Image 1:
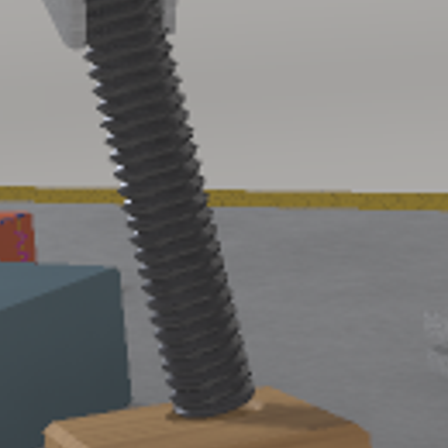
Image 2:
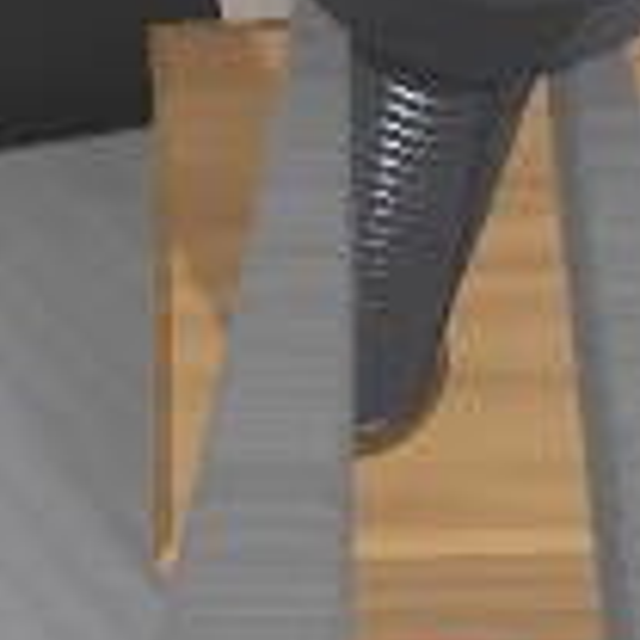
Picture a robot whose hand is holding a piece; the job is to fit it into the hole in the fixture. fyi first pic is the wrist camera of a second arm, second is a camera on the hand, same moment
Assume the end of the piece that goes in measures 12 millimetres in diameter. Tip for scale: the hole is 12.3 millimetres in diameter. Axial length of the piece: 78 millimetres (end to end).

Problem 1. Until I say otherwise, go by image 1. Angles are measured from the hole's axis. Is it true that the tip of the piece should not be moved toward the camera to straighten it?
No

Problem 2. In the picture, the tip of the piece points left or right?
right
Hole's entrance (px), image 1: (216, 411)
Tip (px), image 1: (214, 402)
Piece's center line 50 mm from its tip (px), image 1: (128, 49)
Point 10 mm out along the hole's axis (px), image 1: (208, 339)
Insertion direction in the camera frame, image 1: [0.11, 0.98, 0.14]
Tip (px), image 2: (343, 353)
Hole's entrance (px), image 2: (344, 357)
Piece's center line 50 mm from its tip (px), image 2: (437, 32)
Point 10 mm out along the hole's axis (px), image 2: (335, 321)
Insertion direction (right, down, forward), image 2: [0.05, 0.32, 0.94]
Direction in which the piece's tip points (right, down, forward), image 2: [-0.10, 0.44, 0.89]
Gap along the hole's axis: 1.2 mm
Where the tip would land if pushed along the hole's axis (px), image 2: (344, 357)
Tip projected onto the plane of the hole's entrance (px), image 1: (215, 411)
